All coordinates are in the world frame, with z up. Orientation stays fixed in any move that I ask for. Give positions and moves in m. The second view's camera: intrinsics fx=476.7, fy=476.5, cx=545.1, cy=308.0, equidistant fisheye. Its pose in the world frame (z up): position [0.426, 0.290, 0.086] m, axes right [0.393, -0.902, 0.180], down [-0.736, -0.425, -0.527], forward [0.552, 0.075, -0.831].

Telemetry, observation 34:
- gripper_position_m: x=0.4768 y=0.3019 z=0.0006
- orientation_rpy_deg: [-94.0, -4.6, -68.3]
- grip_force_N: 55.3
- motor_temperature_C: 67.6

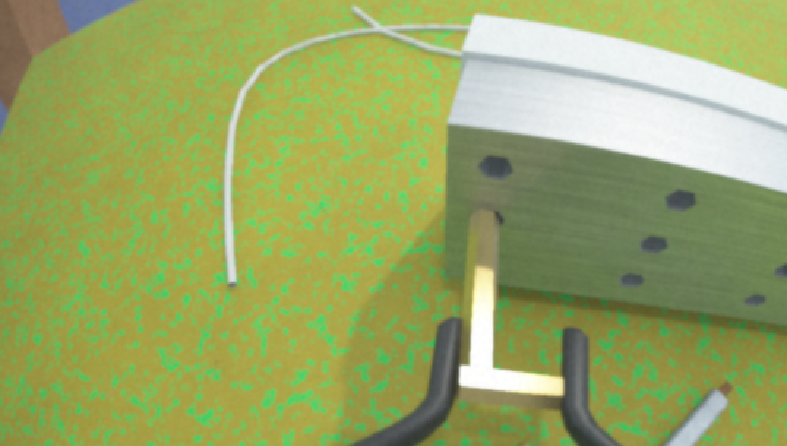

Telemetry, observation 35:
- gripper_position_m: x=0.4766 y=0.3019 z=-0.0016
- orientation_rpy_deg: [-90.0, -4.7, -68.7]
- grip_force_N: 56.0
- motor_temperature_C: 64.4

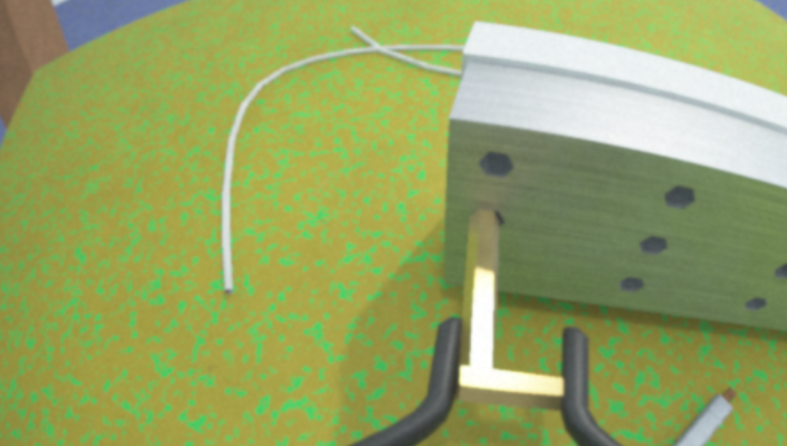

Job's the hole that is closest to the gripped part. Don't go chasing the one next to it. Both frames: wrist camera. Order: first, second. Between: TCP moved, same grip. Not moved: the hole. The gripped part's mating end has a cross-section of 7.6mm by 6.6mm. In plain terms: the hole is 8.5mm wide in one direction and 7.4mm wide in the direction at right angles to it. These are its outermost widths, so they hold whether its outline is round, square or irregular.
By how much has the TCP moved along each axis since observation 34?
x=-0.0002 y=0.0000 z=-0.0022

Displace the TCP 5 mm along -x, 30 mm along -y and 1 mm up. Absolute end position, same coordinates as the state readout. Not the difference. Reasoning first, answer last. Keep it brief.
Now at x=0.4766 y=0.3019 z=-0.0016
Move by x=-0.0050 y=-0.0300 z=0.0010
x: 0.4766 - 0.0050 = 0.4716
y: 0.3019 - 0.0300 = 0.2719
z: -0.0016 + 0.0010 = -0.0006
Answer: x=0.4716 y=0.2719 z=-0.0006
